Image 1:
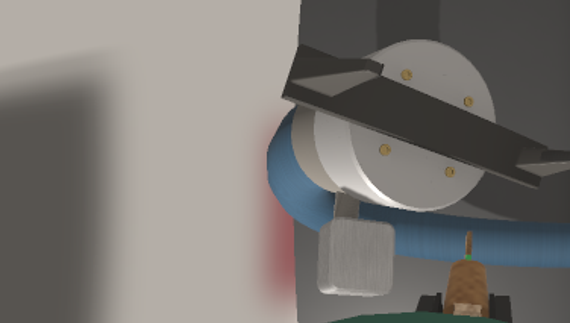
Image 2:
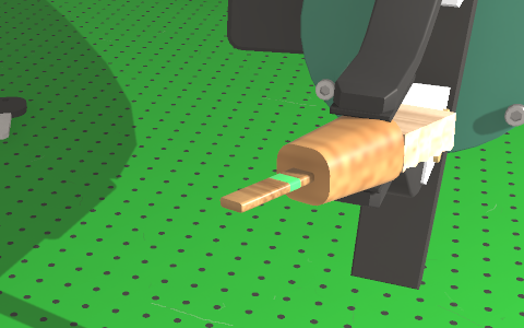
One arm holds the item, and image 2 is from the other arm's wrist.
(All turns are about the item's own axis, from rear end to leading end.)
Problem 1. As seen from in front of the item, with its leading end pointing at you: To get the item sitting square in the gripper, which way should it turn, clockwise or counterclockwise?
clockwise
